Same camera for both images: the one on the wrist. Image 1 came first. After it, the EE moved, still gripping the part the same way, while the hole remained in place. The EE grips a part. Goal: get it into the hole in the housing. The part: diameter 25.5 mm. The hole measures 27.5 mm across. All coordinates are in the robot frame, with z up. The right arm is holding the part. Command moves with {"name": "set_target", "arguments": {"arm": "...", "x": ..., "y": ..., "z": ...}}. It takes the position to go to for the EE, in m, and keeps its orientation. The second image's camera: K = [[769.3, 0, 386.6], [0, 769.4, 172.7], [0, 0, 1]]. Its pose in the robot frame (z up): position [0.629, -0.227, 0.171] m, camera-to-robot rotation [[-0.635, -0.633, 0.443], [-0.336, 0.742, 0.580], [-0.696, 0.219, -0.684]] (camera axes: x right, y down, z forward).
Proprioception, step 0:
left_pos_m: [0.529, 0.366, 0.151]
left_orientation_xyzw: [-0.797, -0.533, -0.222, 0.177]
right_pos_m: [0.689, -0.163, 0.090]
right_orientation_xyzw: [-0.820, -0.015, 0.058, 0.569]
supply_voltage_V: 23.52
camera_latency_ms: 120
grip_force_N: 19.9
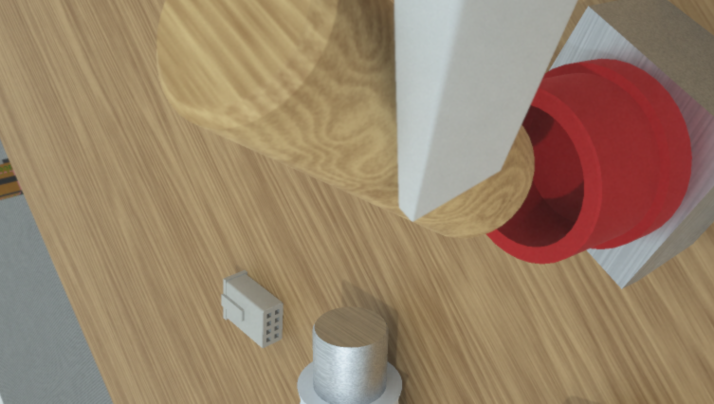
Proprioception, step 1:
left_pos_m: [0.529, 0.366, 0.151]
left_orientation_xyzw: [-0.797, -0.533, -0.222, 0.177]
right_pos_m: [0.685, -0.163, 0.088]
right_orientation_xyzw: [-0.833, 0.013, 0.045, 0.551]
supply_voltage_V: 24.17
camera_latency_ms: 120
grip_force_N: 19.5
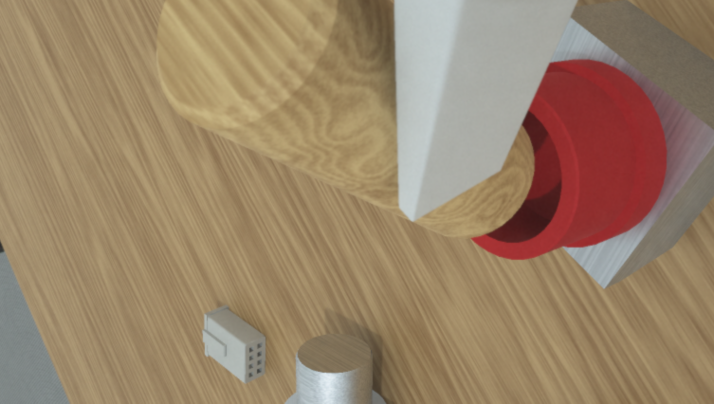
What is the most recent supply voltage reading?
24.17 V
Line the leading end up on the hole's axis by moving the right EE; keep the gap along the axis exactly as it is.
{"name": "set_target", "arguments": {"arm": "right", "x": 0.683, "y": -0.163, "z": 0.088}}
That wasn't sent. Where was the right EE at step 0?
[0.689, -0.163, 0.090]
